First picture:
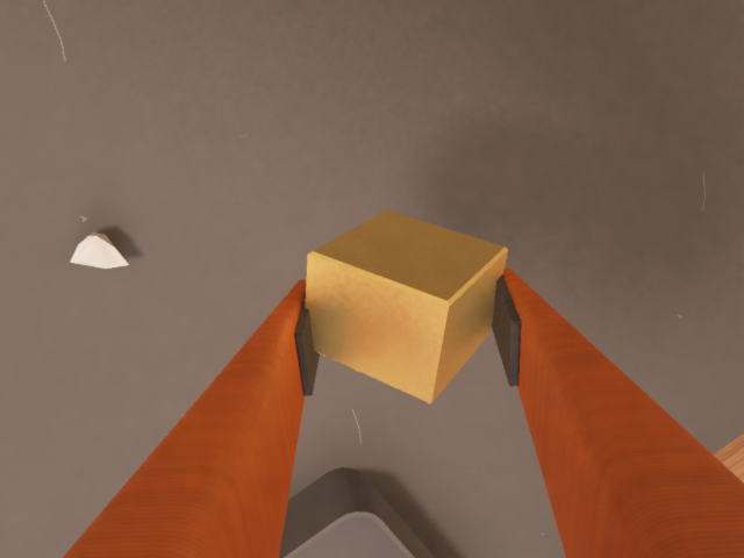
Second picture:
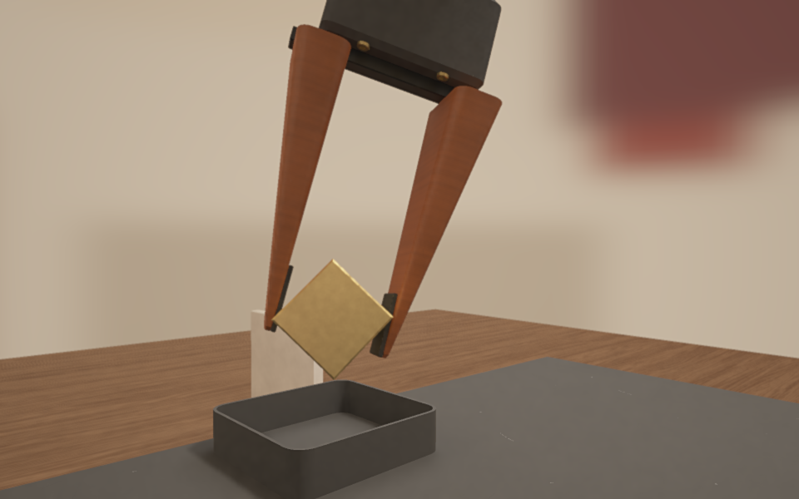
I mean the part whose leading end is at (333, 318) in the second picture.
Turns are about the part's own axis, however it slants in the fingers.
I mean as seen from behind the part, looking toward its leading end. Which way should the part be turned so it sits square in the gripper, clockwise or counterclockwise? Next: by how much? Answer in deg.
30.1° clockwise

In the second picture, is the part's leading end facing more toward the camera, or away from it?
Toward

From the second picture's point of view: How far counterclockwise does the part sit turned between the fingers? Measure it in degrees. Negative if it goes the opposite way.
-30.1
